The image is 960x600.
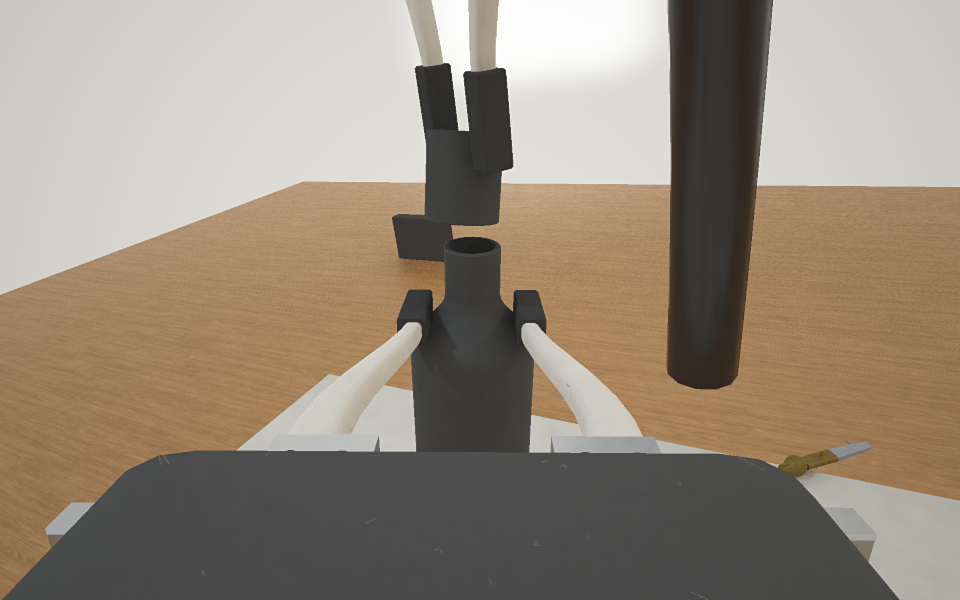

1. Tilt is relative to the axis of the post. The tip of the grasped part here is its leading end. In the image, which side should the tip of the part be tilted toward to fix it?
Right

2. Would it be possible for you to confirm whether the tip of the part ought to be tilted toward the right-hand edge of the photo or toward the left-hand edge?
It ought to be tilted toward the right-hand edge.

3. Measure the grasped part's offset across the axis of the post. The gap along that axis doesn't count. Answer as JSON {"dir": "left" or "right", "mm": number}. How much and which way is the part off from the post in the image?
{"dir": "left", "mm": 2.9}

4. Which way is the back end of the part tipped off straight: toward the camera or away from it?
The back end is tipped away from the camera.

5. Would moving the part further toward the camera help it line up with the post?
Yes

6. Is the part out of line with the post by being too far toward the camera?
No

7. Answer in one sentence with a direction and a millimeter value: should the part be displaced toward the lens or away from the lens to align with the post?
It should be displaced 3.7 mm toward the lens.
